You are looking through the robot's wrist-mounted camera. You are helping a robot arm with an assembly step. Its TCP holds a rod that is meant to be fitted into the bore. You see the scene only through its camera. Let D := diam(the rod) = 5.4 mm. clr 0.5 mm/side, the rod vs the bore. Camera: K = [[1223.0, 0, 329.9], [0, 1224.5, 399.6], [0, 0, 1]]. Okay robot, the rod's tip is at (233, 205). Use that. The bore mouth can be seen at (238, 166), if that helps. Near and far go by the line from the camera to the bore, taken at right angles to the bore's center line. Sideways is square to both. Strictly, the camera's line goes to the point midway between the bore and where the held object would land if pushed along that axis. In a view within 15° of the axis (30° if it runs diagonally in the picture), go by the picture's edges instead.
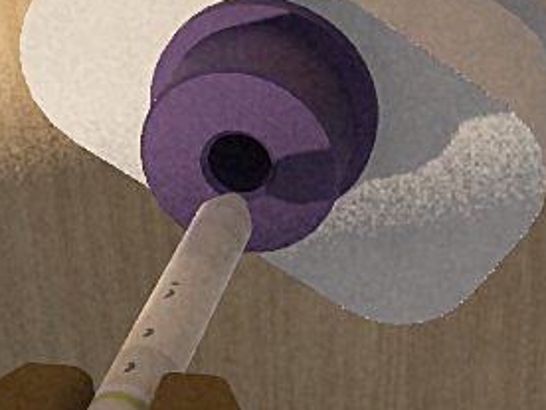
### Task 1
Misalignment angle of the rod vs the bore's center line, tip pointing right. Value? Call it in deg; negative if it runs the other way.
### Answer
1.5

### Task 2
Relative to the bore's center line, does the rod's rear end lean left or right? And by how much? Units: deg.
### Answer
1.5 degrees left

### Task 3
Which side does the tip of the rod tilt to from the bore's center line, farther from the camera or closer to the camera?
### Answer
closer

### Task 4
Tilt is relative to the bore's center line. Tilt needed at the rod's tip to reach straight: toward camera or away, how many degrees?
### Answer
Away, 1.9°

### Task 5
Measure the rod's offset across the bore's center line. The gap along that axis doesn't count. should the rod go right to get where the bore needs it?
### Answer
no

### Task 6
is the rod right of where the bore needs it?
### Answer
yes

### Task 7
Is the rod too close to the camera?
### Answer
No.

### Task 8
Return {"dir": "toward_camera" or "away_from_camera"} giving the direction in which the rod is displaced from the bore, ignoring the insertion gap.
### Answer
{"dir": "away_from_camera"}

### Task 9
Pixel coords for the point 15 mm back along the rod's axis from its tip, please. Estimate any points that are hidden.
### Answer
(188, 292)

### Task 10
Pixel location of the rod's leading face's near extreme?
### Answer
(238, 194)

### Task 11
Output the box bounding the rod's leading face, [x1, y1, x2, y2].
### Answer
[219, 192, 247, 218]

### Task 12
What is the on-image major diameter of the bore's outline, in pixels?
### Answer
66

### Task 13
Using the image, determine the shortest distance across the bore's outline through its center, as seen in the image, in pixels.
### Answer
56

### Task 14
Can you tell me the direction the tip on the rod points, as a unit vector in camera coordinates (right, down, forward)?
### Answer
[0.20, -0.63, 0.75]

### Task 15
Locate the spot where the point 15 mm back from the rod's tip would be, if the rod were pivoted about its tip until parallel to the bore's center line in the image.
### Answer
(194, 290)

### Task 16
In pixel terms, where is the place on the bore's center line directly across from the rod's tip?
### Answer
(230, 183)

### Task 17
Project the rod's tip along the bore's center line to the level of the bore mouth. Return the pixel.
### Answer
(241, 189)
